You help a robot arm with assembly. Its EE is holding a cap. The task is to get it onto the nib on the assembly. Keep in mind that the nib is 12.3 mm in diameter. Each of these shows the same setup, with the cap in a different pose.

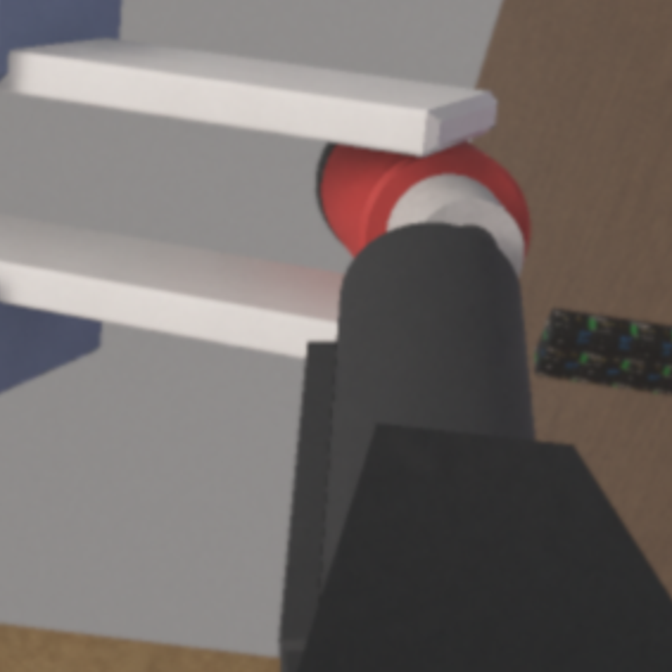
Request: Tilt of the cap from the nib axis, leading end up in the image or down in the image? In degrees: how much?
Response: up, 16°

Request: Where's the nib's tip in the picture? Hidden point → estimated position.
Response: [483, 270]

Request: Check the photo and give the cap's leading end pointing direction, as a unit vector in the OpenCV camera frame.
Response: [0.00, -0.51, 0.86]

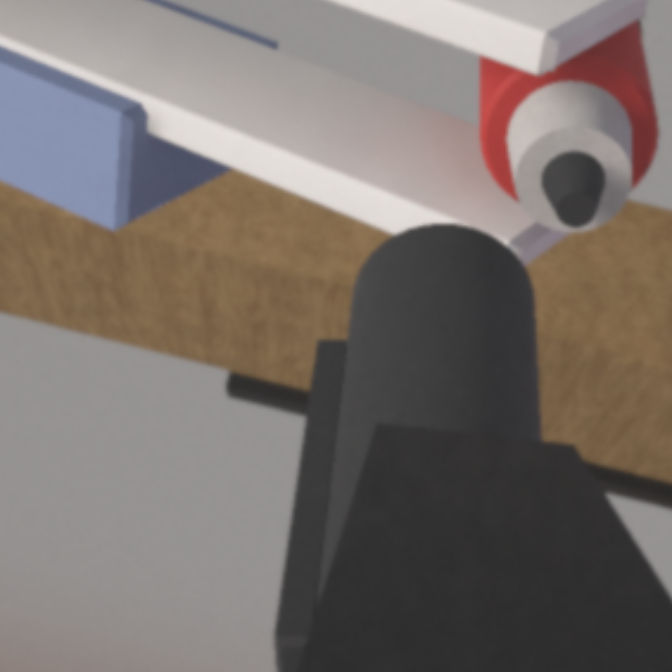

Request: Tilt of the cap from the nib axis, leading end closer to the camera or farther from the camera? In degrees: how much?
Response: 0°

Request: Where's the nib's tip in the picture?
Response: [576, 210]

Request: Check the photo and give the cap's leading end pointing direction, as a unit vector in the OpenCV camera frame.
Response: [0.03, -0.51, 0.86]
